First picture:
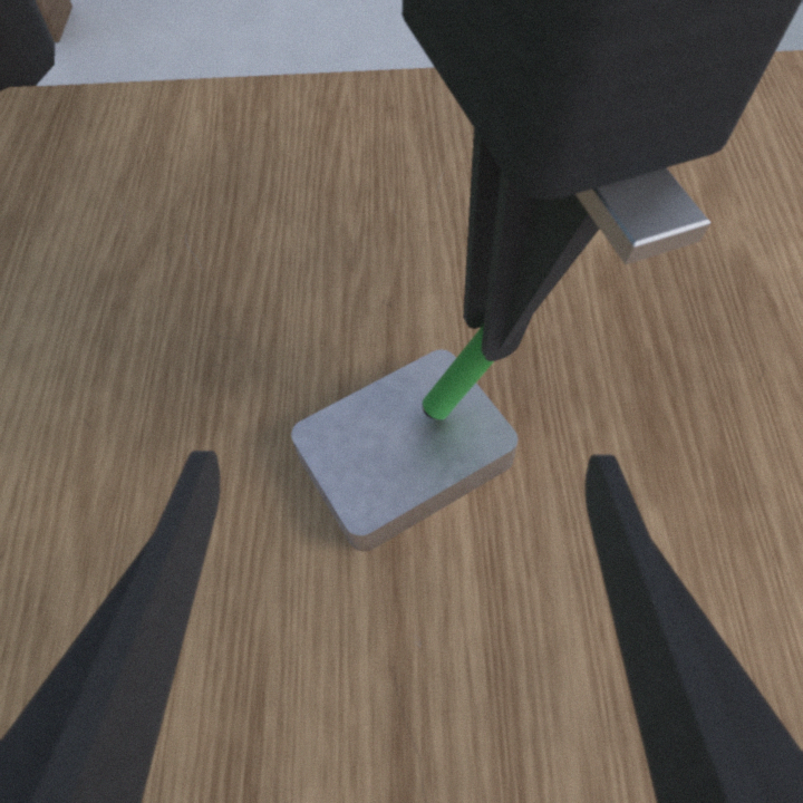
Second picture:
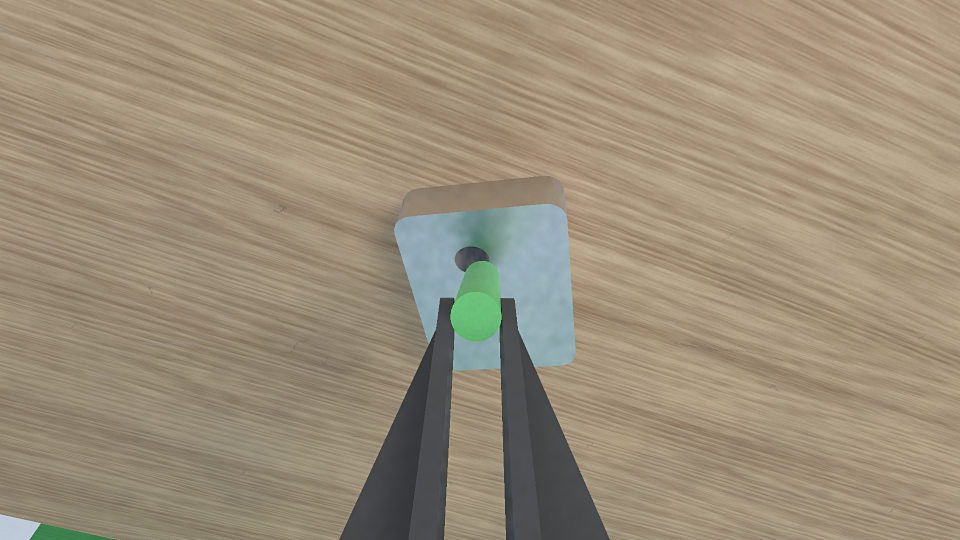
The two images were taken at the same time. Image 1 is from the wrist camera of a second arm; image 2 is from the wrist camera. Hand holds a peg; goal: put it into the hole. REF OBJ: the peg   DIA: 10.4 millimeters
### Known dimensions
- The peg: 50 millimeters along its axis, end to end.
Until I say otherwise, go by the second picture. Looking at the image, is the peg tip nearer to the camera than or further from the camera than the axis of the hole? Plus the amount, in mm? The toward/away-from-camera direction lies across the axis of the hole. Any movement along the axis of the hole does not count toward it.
2 mm further
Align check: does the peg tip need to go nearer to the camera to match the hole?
Yes
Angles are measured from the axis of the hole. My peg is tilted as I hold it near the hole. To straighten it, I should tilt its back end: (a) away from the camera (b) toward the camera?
a
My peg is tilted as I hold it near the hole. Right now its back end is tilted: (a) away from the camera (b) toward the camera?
b
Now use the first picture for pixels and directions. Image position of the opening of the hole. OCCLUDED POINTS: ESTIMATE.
(436, 406)
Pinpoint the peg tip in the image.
(435, 407)
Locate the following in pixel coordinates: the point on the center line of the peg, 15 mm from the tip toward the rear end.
(457, 381)
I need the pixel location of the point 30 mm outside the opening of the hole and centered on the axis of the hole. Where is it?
(437, 358)
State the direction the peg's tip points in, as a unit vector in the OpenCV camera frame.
[-0.47, 0.61, 0.64]
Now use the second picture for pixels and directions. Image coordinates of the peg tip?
(481, 278)
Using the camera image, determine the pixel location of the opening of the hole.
(472, 260)
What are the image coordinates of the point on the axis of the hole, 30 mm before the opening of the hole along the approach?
(463, 333)
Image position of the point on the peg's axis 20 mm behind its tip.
(480, 290)
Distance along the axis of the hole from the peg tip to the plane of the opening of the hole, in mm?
6 mm
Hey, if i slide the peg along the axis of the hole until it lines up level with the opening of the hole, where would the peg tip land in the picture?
(483, 266)
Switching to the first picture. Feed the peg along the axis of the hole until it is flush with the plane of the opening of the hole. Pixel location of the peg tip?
(435, 415)
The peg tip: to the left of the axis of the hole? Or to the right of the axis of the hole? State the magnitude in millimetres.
1 mm left
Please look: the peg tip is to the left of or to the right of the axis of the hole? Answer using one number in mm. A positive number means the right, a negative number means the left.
-1
